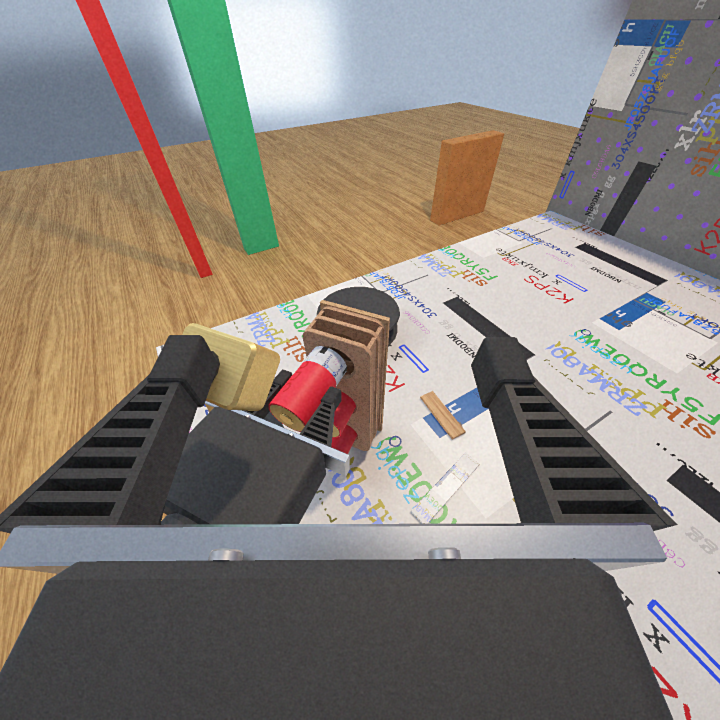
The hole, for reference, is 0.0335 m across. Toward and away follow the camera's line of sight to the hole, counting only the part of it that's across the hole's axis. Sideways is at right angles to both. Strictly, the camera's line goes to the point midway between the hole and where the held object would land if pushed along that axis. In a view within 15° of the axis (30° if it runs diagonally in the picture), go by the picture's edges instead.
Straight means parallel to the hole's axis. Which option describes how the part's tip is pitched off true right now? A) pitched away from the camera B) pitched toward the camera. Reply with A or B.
B

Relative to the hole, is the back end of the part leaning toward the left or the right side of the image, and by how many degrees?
Toward the left side, 2 degrees

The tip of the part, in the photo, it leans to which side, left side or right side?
right

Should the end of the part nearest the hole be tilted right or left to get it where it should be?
left

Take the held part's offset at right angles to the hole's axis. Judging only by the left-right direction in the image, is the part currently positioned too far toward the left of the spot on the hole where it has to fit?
Yes

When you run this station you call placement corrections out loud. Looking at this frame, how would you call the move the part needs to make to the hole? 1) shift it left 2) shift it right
2
